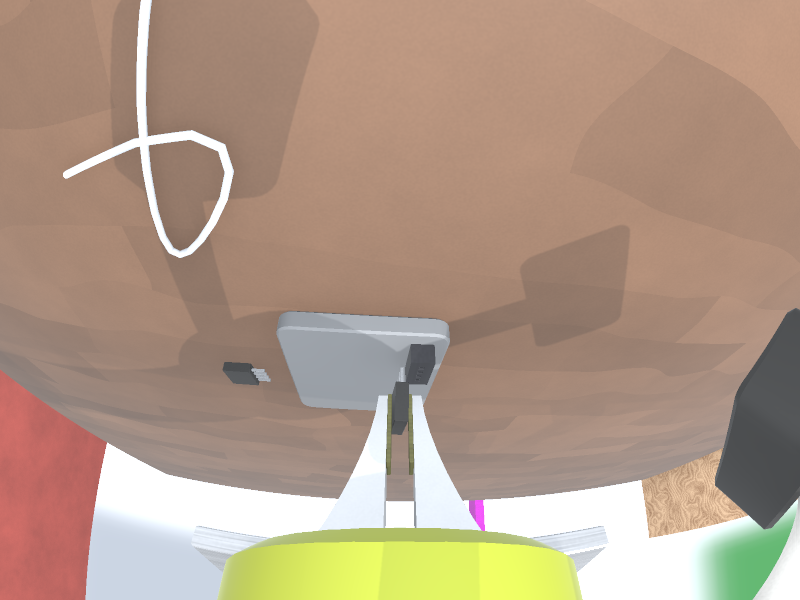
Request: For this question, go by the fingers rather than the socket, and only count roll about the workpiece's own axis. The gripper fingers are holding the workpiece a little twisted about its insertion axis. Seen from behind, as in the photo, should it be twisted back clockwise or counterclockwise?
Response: Counterclockwise
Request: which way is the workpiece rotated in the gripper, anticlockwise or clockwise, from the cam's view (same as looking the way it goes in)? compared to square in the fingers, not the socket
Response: clockwise
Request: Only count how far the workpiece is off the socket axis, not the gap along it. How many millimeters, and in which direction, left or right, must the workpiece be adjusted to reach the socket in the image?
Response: 7.0 mm, right
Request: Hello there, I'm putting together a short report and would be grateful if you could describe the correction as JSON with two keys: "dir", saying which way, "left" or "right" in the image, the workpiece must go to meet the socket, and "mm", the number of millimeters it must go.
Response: {"dir": "right", "mm": 7.0}
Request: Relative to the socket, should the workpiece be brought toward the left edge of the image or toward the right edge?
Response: It should be brought toward the right edge.
